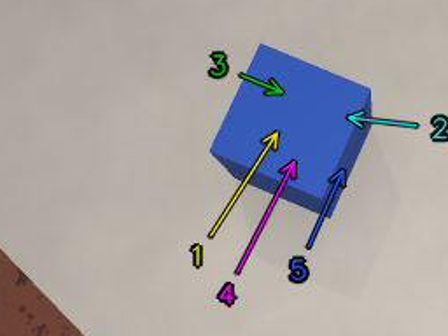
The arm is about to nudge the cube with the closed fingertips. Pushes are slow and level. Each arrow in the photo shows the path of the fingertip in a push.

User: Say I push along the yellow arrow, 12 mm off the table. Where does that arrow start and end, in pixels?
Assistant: From (210, 236) to (276, 133)

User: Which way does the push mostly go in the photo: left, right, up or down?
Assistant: up

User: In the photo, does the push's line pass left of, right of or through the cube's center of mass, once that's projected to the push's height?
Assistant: Left of it

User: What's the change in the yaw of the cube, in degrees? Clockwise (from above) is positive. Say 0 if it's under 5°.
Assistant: 39
